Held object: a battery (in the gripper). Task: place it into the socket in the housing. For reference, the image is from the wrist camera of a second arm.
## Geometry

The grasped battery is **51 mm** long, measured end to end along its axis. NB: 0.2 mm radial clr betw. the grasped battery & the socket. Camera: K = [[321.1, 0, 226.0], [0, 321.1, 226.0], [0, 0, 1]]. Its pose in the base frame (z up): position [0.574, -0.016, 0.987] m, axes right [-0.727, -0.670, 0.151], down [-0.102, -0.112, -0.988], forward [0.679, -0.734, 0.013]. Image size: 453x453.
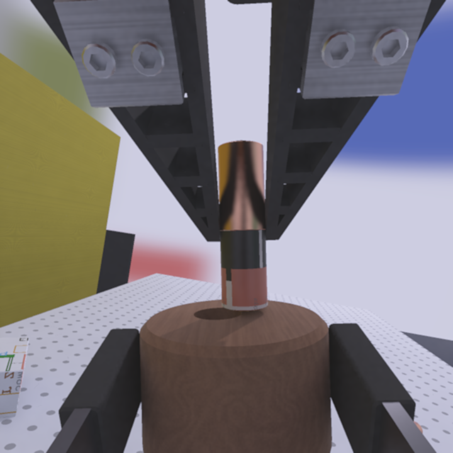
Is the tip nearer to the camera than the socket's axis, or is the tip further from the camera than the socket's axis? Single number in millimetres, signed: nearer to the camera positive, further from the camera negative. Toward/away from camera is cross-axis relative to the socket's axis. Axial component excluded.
-1.5
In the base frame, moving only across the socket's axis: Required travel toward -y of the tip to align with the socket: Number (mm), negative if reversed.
-6.6
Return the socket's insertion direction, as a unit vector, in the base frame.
[-0.13, -0.12, -0.98]
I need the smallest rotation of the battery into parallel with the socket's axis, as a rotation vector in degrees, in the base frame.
[0, 0, 0]
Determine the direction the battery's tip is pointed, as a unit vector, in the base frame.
[-0.13, -0.12, -0.98]
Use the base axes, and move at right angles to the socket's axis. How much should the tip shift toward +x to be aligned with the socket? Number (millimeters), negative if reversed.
5.1
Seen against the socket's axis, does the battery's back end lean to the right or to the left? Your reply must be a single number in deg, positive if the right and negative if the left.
0.1
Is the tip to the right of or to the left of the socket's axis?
Right
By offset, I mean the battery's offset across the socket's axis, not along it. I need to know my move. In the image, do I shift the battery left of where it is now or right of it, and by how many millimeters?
Left of it, 8.4 mm
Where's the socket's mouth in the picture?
(217, 313)
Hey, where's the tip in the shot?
(244, 305)
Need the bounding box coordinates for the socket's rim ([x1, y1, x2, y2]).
[193, 307, 241, 319]
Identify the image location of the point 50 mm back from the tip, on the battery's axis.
(240, 146)
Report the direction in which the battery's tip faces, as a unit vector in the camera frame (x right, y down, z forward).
[0.03, 1.00, -0.02]
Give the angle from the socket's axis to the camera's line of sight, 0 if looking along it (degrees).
76.0°
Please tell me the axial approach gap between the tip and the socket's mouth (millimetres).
1.7 mm
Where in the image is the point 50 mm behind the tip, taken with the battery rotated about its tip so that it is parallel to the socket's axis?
(240, 146)
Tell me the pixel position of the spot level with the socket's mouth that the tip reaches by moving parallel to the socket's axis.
(244, 311)
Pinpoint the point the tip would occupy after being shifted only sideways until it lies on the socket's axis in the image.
(217, 307)
